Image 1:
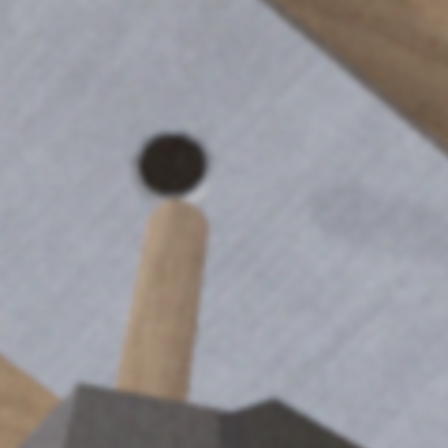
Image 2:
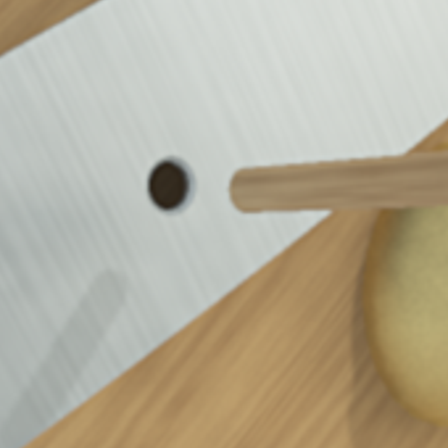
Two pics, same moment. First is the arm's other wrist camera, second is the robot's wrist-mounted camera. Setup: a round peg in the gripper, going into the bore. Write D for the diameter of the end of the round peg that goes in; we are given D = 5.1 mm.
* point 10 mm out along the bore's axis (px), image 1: (175, 218)
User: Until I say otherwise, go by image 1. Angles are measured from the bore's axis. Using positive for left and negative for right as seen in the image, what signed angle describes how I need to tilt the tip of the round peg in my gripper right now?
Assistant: 4°
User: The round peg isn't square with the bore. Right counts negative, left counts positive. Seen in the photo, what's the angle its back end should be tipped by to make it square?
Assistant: -4°
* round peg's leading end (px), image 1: (177, 229)
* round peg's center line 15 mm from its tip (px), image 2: (344, 184)
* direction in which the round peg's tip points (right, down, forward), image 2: [-0.57, 0.06, 0.82]
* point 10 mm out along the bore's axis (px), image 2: (219, 186)
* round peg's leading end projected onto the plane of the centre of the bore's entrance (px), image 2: (176, 189)
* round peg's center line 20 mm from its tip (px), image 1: (162, 327)
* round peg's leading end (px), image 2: (245, 190)
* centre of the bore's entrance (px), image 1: (173, 169)
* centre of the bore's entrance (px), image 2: (171, 185)
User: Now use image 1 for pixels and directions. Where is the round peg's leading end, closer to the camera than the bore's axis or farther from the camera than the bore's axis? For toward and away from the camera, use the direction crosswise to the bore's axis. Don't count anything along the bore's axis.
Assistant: closer
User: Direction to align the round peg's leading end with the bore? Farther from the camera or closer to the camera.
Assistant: farther
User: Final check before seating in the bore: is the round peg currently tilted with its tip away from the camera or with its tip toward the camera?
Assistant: It is tilted with its tip 4° away from the camera.
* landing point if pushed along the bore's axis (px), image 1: (174, 160)
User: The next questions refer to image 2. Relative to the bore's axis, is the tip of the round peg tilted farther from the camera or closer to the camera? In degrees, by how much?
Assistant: 5° closer
